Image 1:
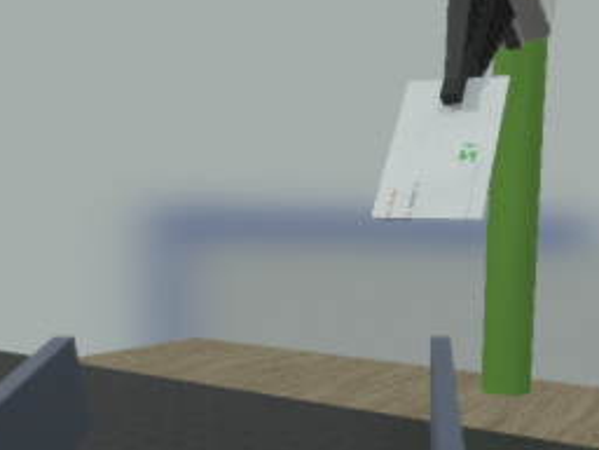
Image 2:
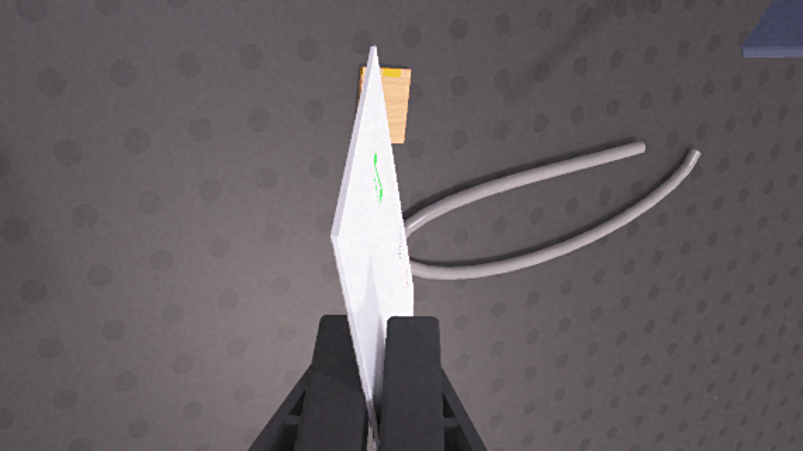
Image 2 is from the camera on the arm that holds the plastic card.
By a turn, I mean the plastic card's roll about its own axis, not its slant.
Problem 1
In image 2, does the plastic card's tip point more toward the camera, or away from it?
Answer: Away

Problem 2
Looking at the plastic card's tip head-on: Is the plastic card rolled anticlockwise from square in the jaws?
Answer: No
